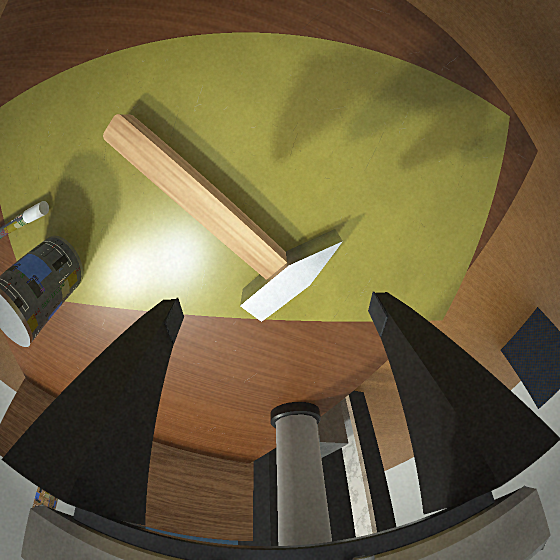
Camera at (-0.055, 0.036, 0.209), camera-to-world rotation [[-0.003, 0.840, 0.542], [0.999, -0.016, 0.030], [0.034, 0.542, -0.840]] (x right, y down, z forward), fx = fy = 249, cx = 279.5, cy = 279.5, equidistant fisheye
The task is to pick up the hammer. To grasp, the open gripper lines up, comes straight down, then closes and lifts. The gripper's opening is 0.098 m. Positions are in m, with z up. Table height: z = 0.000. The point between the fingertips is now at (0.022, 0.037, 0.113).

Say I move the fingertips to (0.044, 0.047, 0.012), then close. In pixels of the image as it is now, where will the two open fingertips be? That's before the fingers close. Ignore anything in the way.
(229, 254) and (338, 251)

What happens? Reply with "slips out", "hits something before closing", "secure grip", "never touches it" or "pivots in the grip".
slips out

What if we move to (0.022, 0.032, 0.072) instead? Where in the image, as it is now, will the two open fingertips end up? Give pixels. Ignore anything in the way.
(192, 267) and (342, 262)

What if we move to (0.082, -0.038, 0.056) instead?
(139, 318) and (243, 318)
